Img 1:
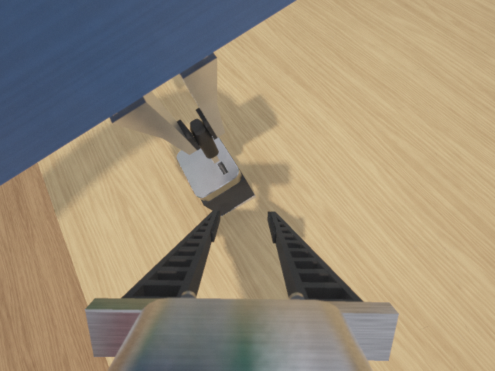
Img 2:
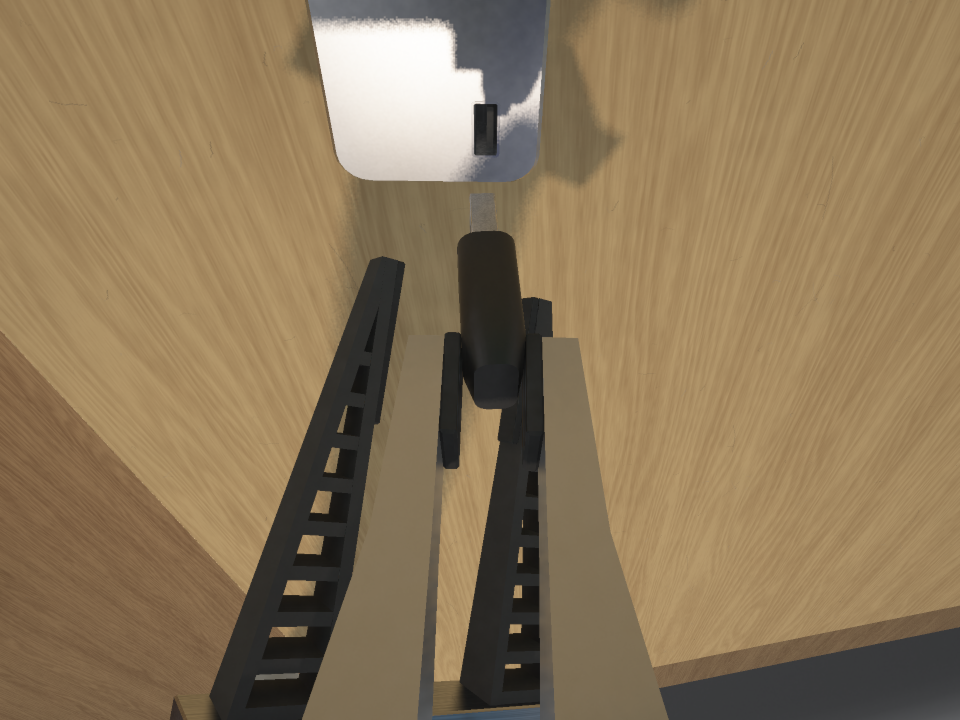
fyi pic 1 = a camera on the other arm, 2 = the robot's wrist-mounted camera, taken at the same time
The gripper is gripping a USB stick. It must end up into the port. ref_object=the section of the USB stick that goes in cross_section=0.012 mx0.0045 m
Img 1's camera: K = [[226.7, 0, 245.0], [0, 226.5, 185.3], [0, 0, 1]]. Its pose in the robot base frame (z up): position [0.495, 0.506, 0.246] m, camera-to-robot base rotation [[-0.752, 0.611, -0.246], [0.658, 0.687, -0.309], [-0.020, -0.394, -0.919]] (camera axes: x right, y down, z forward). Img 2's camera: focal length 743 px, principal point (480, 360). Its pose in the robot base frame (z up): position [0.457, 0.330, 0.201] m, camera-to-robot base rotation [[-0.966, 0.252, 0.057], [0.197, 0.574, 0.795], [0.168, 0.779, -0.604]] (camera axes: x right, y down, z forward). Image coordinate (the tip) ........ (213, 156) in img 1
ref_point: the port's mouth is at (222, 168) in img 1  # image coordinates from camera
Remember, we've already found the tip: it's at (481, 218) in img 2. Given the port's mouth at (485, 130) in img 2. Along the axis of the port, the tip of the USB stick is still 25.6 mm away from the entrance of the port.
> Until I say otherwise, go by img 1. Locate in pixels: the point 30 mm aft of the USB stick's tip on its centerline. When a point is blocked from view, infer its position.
(201, 134)

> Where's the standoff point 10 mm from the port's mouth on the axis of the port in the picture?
(219, 163)

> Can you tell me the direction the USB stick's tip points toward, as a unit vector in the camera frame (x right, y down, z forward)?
[0.12, 0.34, 0.93]

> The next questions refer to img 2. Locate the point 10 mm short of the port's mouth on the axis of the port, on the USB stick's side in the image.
(484, 161)

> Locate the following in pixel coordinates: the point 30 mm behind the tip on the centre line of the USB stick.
(492, 346)

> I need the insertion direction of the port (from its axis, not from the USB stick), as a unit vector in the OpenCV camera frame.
[0.03, -0.79, 0.61]

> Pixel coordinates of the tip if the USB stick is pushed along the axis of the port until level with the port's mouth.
(484, 133)

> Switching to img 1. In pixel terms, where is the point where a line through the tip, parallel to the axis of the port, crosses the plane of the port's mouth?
(223, 168)

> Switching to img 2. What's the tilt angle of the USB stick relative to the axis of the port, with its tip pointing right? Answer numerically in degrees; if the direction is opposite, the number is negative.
-5

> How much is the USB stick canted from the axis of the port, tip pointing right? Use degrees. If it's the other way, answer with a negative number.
-5

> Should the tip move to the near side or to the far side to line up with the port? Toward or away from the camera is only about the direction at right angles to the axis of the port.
Near side

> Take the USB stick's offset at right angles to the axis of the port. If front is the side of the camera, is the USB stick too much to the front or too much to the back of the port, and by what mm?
Too much to the back, 0.7 mm.

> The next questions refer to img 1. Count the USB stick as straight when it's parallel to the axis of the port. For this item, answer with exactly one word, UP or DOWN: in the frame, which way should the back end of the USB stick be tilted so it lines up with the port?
DOWN
